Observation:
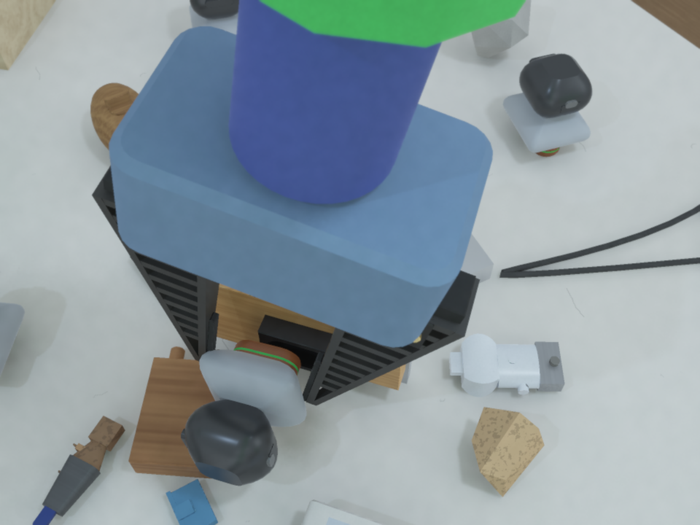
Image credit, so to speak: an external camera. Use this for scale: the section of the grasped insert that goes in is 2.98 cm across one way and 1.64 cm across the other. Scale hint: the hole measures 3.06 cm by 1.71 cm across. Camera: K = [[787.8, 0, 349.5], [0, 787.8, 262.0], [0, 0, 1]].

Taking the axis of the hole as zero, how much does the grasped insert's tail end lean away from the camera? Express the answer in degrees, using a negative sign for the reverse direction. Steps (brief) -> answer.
If it were straight, the grasped insert would be seen about 65° from end-on
It's seen about 66° from end-on
Its tail end leans 66 - 65 = 1° away from the camera, so its tip points towards the camera
=> 1
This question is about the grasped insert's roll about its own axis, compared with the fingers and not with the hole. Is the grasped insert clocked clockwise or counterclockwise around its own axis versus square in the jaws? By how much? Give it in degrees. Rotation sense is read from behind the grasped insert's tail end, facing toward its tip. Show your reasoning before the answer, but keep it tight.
Across its tip, its midline runs from (239, 345) to (299, 360)
Square in the fingers, that would run from (238, 341) to (299, 364)
So it's rolled about 16° counterclockwise
=> 16° counterclockwise
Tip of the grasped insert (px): (269, 352)
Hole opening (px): (299, 356)
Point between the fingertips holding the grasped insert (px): (257, 378)
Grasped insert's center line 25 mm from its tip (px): (247, 404)
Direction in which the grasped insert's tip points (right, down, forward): [0.30, -0.79, 0.53]
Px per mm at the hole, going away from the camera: 1.0
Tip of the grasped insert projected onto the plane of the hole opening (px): (272, 346)
